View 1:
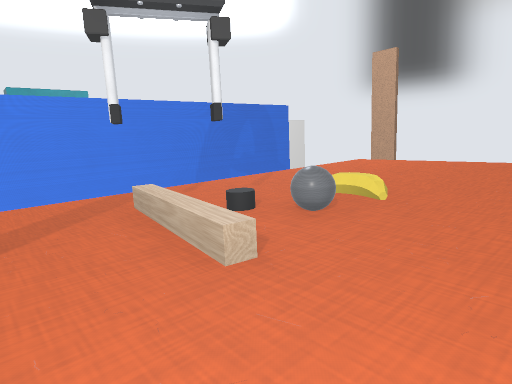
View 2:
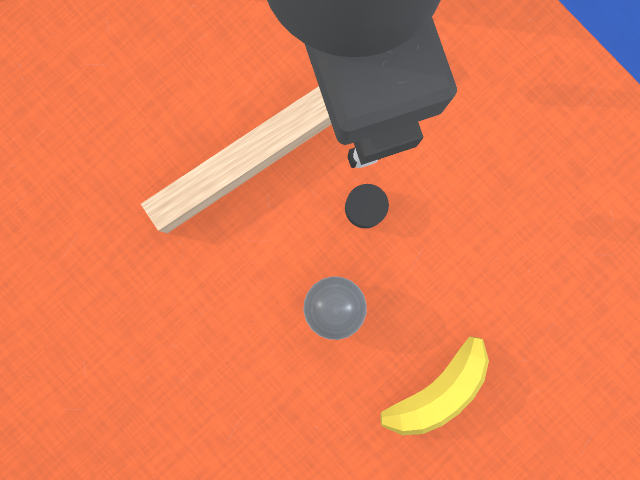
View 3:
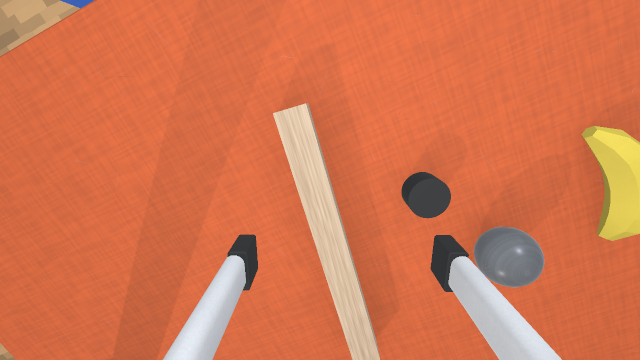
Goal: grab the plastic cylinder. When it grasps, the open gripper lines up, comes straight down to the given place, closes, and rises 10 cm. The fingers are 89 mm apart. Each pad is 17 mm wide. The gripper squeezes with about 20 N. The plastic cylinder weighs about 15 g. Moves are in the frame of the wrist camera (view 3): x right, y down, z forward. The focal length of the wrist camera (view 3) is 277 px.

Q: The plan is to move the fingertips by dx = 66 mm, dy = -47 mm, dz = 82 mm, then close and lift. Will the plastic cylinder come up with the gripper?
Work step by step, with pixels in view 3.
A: Open fingertips: (361, 167) and (472, 167)
Their height above the table: 4 mm
Way in: clear.
The fingers overlap it by 16 mm from their tips.
They meet a corner or a slope.
That's too steep for friction to hold.
Answer: No.

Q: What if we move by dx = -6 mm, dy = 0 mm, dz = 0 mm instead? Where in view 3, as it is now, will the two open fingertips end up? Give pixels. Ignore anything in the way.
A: (245, 252) and (419, 252)

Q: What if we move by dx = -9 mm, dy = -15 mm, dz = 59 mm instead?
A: (263, 210) and (386, 210)

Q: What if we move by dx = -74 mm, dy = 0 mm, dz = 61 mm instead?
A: (174, 230) and (295, 230)

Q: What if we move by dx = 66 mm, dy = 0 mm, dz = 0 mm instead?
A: (386, 252) and (562, 252)
